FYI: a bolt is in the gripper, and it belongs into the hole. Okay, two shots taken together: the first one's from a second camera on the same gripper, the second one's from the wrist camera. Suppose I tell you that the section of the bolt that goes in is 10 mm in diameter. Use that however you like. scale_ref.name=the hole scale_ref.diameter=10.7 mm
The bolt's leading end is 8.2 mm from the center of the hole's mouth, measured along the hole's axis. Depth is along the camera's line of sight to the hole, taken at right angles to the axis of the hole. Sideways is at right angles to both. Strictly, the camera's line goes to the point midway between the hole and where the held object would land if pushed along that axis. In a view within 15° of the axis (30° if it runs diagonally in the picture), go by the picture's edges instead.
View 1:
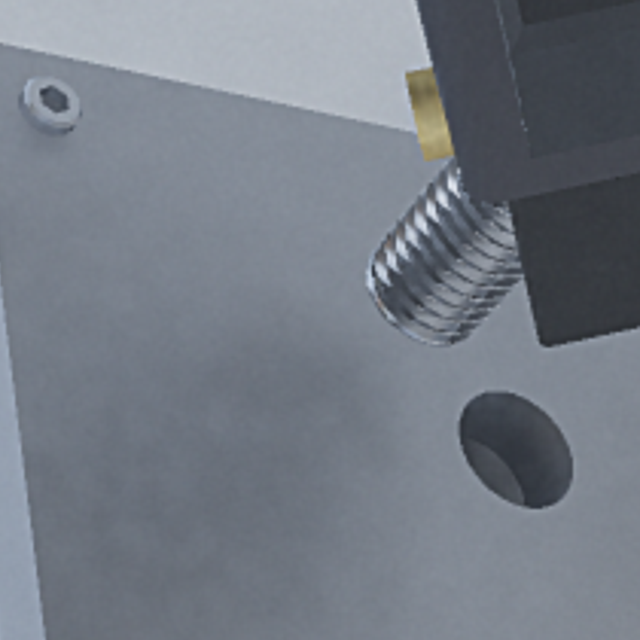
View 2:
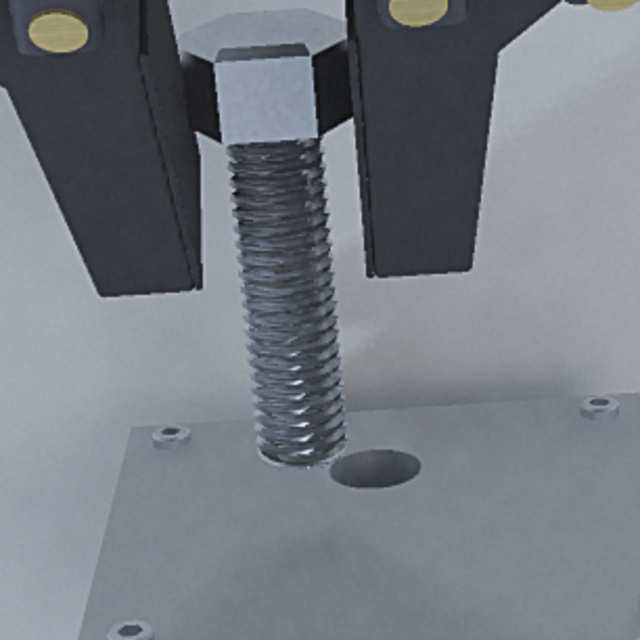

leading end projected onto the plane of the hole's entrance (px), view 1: (368, 348)
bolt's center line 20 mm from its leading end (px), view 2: (287, 276)
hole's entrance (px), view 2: (375, 468)
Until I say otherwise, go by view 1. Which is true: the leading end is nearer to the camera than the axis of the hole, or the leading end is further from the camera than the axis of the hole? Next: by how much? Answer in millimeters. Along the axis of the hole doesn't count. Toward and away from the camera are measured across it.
nearer, 3.9 mm
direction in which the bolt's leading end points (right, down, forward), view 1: [-0.54, 0.46, 0.70]
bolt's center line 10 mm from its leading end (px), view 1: (484, 221)
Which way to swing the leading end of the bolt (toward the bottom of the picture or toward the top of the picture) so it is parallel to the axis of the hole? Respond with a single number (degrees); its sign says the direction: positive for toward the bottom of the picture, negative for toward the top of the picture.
-1
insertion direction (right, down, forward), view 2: [0.07, 0.89, 0.44]
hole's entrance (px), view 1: (516, 449)
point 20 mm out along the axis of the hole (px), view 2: (363, 304)
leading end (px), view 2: (303, 451)
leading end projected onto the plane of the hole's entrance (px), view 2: (309, 520)
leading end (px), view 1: (420, 293)
